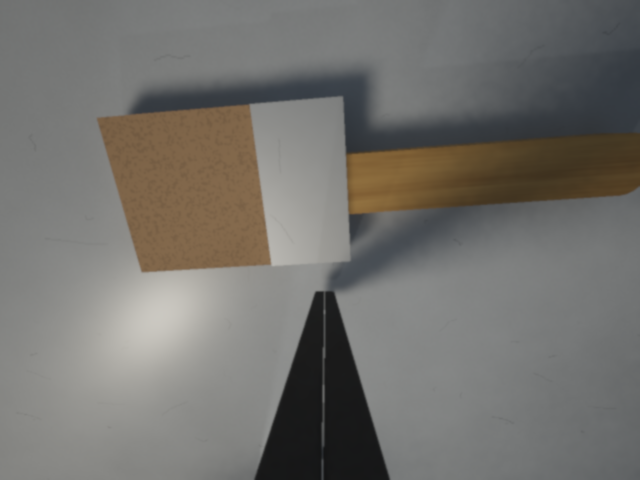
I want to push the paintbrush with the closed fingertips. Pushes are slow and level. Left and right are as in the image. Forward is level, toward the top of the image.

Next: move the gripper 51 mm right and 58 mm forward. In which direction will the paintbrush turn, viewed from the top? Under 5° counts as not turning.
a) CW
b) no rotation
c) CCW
c

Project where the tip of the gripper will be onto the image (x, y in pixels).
[489, 133]
